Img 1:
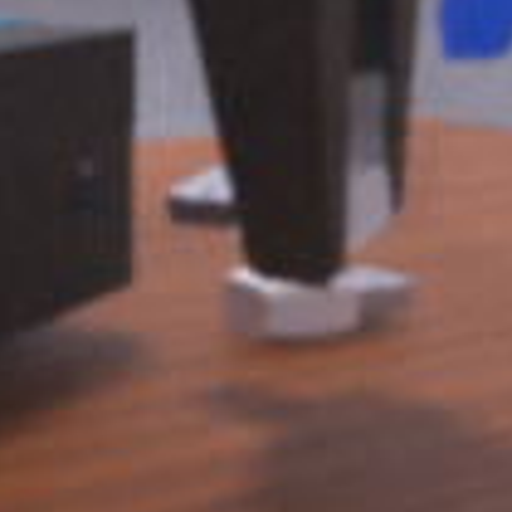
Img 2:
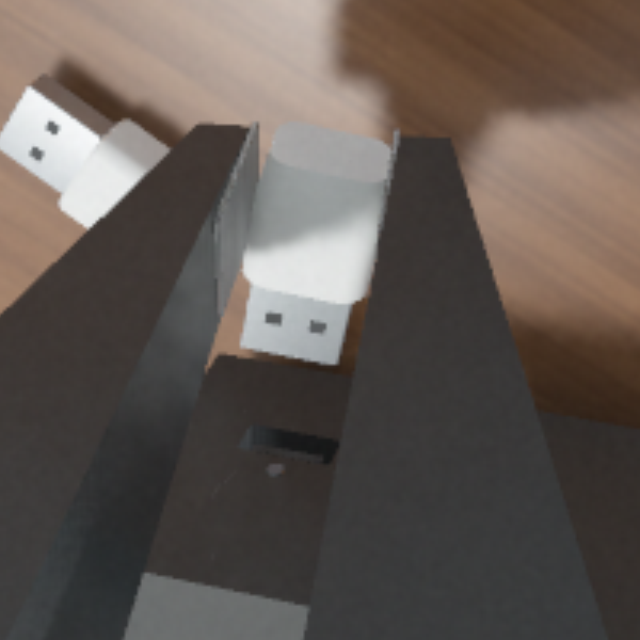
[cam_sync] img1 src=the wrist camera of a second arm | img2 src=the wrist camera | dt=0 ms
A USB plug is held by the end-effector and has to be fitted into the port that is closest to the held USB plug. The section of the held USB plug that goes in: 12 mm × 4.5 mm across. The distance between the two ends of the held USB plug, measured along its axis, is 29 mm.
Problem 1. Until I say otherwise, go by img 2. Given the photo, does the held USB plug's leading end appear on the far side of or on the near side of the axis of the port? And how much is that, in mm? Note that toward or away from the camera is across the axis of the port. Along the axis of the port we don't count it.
near side, 4 mm
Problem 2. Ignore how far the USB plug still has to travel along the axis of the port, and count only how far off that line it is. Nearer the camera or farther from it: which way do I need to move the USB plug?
Farther from it.
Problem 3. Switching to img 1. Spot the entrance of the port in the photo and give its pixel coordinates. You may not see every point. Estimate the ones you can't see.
(85, 203)
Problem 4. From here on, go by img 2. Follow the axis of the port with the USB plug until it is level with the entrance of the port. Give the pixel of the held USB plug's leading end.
(292, 462)
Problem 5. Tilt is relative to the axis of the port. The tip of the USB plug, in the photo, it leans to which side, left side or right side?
left
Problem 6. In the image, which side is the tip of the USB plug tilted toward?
Left
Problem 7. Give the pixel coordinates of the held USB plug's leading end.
(291, 345)
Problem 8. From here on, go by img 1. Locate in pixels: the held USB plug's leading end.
(190, 195)
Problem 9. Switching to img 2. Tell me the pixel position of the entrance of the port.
(289, 444)
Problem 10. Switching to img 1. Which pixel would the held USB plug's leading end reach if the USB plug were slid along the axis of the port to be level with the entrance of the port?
(80, 184)
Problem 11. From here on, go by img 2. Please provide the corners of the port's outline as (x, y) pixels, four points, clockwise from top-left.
(251, 423), (341, 440), (329, 465), (236, 447)
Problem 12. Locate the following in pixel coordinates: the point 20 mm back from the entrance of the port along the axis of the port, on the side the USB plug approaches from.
(288, 318)
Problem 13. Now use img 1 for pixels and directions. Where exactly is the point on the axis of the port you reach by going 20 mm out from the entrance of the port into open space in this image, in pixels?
(204, 216)
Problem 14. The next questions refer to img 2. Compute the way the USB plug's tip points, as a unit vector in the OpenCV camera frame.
[-0.25, 0.81, 0.54]
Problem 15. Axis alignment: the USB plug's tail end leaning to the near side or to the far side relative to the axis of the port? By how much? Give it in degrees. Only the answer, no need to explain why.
near side, 7°
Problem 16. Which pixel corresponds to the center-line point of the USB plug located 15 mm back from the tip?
(311, 251)
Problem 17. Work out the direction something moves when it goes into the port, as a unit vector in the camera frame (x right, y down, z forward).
[-0.07, 0.88, 0.46]
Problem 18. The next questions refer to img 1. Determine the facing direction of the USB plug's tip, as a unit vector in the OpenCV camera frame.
[-0.75, -0.01, 0.66]
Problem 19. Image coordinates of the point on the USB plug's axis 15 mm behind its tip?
(276, 201)
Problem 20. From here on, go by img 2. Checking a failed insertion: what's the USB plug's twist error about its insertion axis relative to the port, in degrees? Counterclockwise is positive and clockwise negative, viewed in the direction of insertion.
11°
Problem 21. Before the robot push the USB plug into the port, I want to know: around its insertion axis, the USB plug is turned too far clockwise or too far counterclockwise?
Too far counterclockwise
